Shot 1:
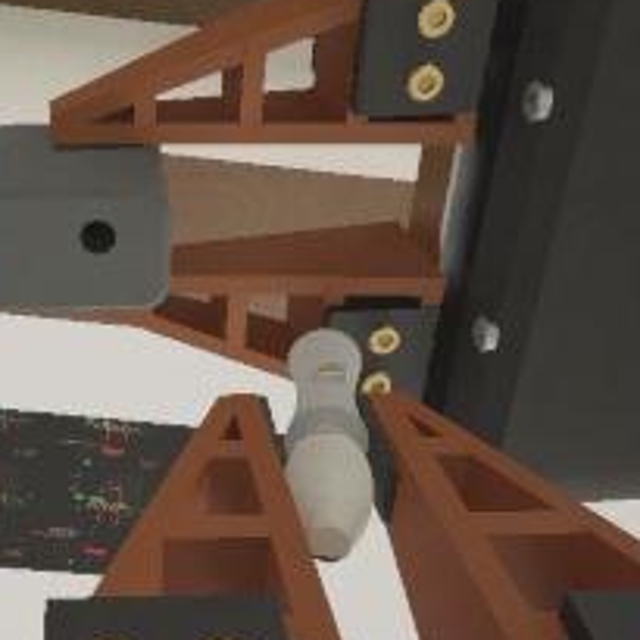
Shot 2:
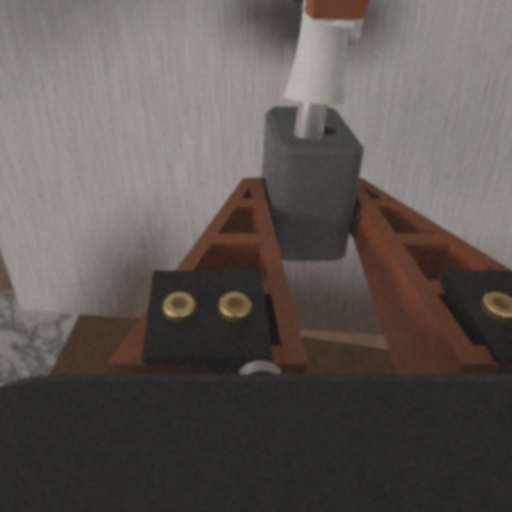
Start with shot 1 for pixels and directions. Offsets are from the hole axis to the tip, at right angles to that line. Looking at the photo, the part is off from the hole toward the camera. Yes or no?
No

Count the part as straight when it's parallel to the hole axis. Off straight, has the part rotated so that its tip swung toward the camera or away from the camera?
Away from the camera

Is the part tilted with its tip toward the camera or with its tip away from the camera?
It's tilted 7° with its tip away from the camera.

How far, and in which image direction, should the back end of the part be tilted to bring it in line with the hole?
9° to the right

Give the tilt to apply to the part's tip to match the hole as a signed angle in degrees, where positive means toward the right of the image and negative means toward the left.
-9°

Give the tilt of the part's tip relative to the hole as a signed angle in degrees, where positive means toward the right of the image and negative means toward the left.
+9°

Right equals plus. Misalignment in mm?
25 mm

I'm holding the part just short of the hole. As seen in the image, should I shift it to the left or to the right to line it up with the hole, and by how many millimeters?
To the left, 25 mm
